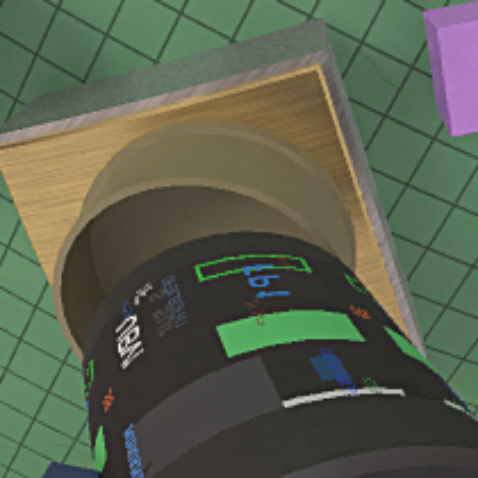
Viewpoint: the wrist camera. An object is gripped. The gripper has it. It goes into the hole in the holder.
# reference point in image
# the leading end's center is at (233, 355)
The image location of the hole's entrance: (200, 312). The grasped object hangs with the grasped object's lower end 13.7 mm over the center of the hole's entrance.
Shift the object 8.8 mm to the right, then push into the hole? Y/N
No. That move goes the wrong way. Swing the object's tail end 17° to the left and 4° away from the viewer, pivoting on its leading end. Shift the object 8.8 mm to the left. Then slide it straight in.
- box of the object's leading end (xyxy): [91, 236, 364, 455]
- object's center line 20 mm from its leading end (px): (256, 409)
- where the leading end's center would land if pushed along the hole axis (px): (238, 322)
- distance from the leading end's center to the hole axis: 8.8 mm
